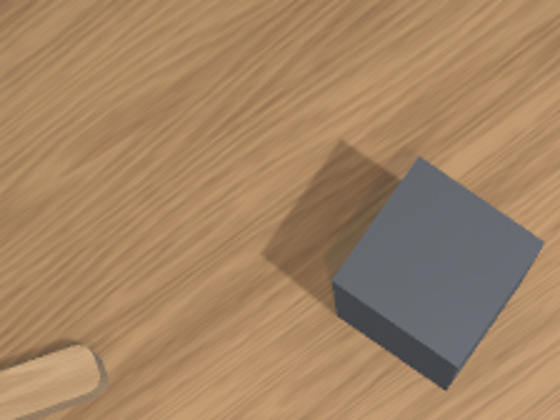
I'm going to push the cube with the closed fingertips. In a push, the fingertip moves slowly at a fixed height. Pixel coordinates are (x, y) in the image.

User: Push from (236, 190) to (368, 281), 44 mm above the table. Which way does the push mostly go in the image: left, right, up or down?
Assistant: right

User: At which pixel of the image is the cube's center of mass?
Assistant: (433, 282)

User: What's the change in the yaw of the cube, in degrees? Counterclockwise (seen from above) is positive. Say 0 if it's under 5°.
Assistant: 12
